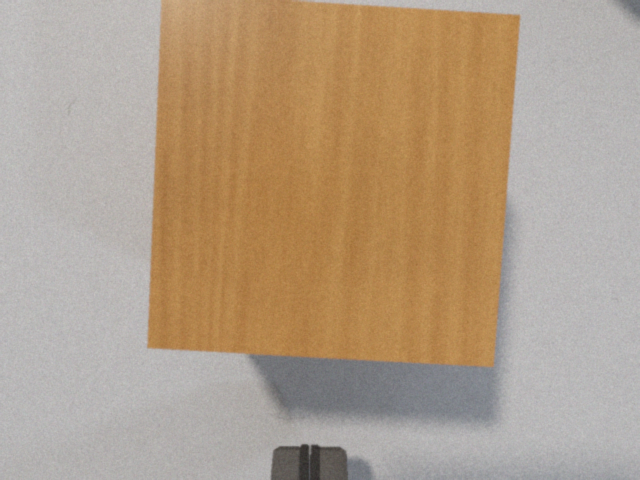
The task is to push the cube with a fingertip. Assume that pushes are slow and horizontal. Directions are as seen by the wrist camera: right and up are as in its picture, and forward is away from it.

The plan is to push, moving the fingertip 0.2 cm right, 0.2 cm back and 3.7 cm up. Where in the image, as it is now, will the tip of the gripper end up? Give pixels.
(318, 275)

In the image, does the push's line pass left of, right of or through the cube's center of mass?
Through it

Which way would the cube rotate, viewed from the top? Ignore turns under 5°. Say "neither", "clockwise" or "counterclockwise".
neither

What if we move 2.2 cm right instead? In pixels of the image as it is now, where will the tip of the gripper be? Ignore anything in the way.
(415, 459)
